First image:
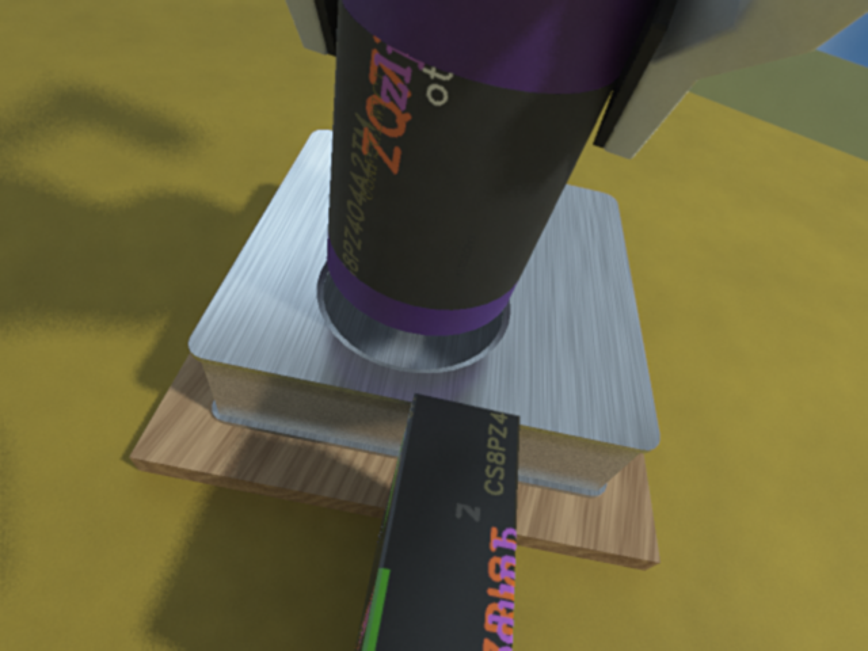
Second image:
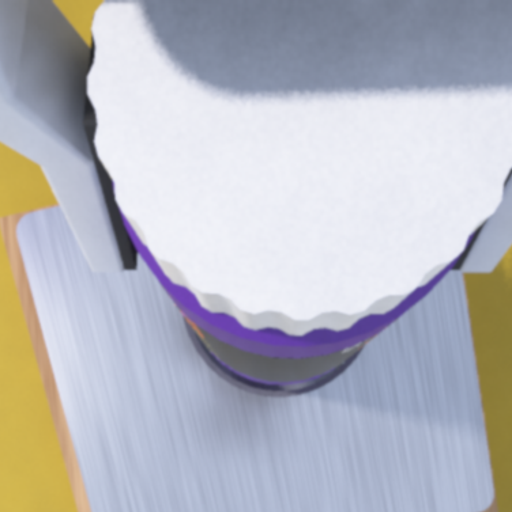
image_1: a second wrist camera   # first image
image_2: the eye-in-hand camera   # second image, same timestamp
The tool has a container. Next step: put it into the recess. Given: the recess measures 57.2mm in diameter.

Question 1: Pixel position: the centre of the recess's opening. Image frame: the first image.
(416, 291)
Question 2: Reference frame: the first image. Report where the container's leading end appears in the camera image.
(421, 264)
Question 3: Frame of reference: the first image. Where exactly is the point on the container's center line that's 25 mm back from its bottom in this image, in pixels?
(439, 196)
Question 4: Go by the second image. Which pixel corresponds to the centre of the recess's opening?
(279, 295)
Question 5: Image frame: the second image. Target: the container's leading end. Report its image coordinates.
(282, 286)
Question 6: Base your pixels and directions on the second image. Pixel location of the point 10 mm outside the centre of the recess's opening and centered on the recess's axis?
(282, 287)
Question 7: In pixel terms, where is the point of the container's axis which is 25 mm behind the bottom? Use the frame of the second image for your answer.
(286, 261)
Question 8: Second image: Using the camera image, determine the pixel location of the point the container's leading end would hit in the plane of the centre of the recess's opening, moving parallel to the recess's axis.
(279, 295)
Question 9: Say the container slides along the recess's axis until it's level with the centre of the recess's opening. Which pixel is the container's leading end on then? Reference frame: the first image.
(416, 291)
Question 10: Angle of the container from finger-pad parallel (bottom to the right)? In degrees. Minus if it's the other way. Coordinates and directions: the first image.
-2
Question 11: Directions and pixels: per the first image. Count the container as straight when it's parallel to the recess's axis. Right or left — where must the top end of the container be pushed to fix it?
It must be pushed to the left.
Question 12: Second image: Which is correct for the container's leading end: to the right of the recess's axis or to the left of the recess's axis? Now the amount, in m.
0.0000 m
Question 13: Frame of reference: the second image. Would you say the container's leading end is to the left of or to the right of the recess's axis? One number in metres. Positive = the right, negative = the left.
0.0000
